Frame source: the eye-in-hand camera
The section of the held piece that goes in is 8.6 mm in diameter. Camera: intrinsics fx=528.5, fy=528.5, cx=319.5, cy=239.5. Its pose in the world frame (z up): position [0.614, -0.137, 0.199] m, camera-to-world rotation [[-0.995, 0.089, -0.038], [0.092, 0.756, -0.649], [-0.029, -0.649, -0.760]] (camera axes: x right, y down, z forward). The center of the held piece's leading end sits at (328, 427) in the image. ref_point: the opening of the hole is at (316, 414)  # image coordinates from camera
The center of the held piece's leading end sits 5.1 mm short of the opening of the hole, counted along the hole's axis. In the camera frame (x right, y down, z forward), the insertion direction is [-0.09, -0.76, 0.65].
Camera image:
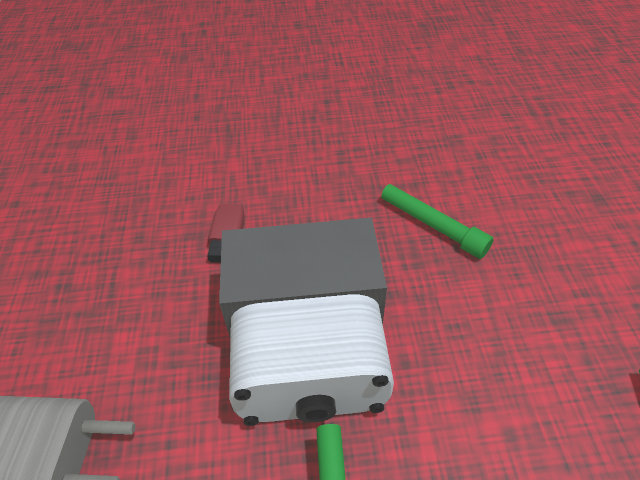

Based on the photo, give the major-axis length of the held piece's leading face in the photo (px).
24 px
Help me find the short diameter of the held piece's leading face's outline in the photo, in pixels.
8 px
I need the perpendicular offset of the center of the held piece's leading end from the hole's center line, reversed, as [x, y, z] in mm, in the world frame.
[3.8, 0.0, 0.1]
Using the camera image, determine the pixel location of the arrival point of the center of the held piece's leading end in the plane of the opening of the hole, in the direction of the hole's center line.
(327, 413)
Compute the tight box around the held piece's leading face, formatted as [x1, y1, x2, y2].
[316, 423, 340, 431]
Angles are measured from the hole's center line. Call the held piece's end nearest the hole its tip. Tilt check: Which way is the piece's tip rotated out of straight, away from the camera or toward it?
The tip is rotated 4° toward the camera.
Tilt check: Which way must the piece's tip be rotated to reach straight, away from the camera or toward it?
The tip must be rotated 4° away from the camera.
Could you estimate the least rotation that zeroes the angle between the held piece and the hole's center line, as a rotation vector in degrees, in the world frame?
[4, 0, 1]
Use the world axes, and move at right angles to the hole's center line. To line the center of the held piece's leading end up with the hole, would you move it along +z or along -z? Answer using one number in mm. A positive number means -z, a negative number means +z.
-0.1
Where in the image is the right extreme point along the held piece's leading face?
(340, 426)
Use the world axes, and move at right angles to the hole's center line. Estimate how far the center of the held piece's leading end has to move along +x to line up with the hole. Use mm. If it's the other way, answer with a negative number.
3.8
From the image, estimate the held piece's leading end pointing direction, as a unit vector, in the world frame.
[-0.02, -1.00, 0.07]
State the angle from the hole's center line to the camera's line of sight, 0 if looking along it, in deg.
68°
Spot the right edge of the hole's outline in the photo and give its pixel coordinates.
(328, 413)
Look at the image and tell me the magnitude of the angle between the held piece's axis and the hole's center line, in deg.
4°
